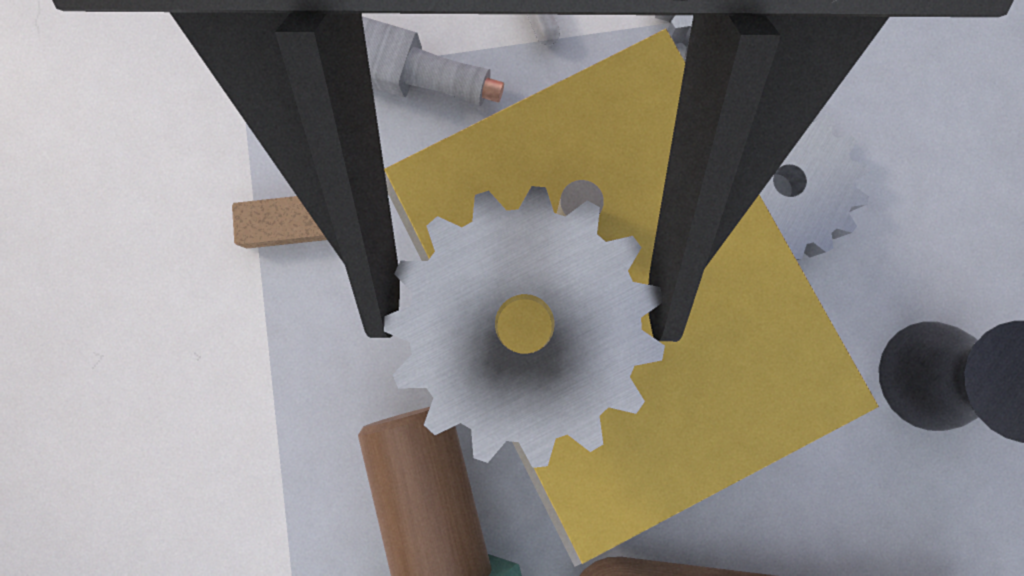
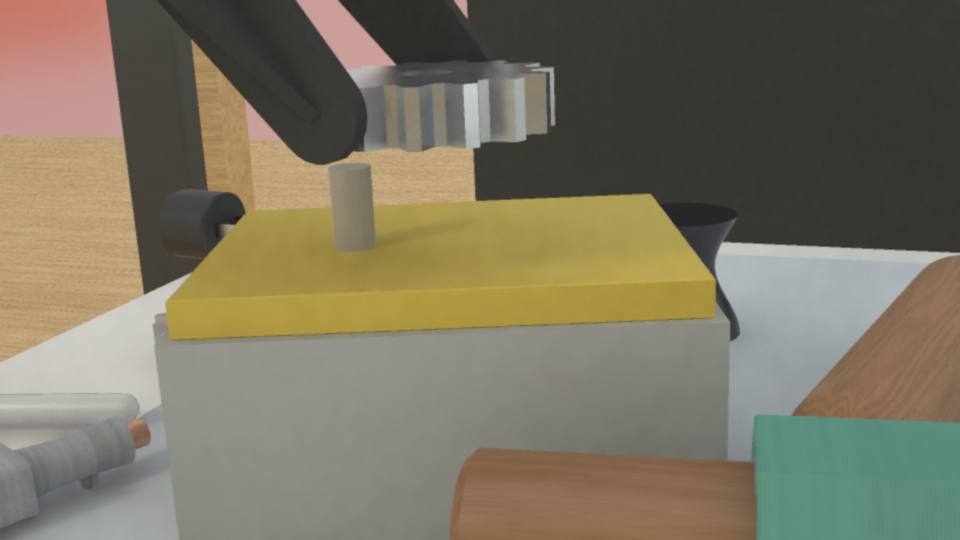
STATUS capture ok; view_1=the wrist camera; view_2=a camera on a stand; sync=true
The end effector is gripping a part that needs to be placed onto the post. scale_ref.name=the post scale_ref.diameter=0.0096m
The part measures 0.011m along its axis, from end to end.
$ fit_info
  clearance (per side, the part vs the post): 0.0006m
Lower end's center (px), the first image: (524, 326)
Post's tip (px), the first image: (582, 201)
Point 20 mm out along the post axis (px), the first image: (591, 175)
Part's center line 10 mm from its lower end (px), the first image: (524, 324)
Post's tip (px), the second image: (349, 166)
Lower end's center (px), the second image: (427, 130)
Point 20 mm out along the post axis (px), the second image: (342, 77)
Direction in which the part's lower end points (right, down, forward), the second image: [0.04, 0.96, 0.27]
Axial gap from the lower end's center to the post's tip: 11.0 mm
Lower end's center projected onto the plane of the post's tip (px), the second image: (430, 184)
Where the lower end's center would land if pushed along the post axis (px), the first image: (524, 328)
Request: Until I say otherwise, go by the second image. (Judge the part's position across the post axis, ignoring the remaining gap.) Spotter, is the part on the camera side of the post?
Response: Yes
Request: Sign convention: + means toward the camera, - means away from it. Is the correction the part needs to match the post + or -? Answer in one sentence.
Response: The correction is -.
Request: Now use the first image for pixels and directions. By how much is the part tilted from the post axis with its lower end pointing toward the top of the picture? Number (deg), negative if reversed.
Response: 0
